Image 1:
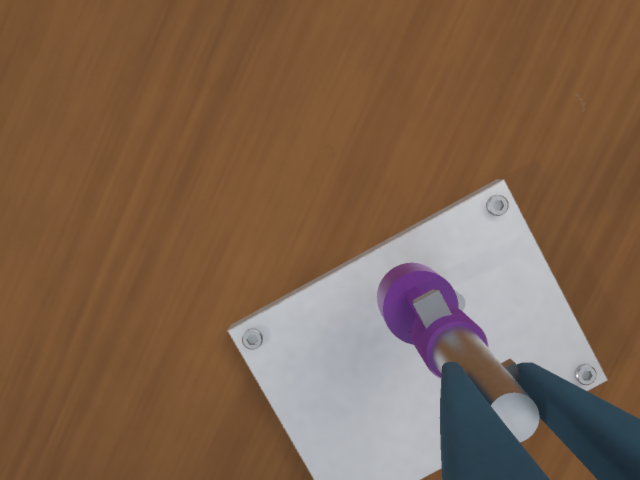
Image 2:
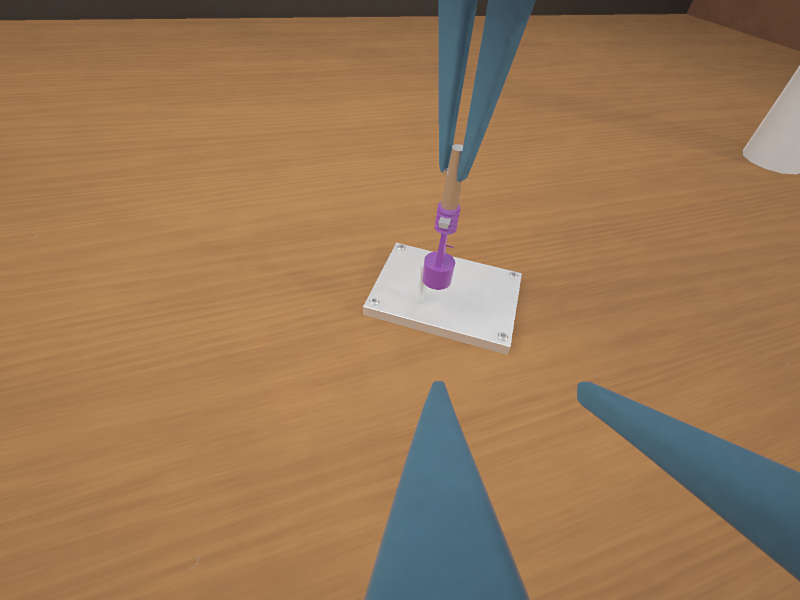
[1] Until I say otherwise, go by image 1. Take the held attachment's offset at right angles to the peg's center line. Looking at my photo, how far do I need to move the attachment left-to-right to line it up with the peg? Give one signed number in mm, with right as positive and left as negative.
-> +10.9 mm
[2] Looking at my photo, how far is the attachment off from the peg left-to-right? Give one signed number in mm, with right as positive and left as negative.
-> -10.9 mm
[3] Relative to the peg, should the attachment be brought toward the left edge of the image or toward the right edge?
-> It should be brought toward the right edge.
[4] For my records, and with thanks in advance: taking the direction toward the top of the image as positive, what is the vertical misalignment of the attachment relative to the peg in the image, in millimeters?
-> +1.8 mm
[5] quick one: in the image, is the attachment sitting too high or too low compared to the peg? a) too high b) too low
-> a
